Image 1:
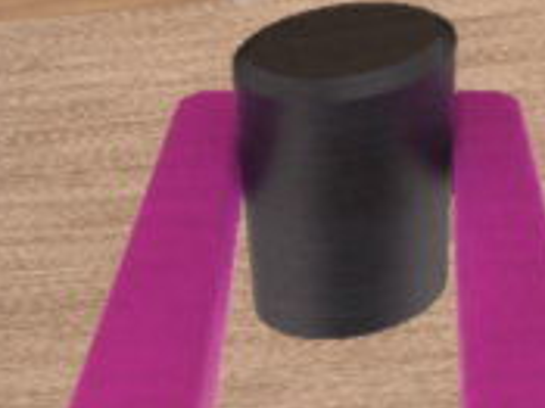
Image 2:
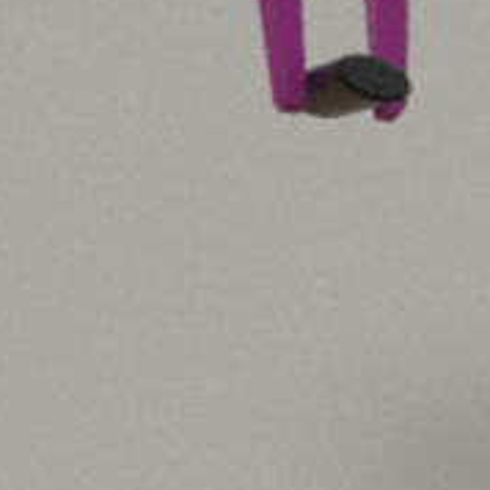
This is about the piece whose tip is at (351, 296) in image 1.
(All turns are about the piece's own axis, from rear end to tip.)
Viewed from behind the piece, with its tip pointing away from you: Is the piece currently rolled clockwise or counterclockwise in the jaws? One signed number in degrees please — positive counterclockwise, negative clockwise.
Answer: 11.6
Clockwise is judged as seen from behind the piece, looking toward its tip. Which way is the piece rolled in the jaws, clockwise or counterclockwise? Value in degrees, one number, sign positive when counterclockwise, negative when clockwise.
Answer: 11.6
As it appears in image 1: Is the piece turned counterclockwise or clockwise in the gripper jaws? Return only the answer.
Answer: counterclockwise
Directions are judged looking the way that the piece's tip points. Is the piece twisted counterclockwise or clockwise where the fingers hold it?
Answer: counterclockwise
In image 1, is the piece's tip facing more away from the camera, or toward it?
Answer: away
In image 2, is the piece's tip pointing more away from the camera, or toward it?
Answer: toward
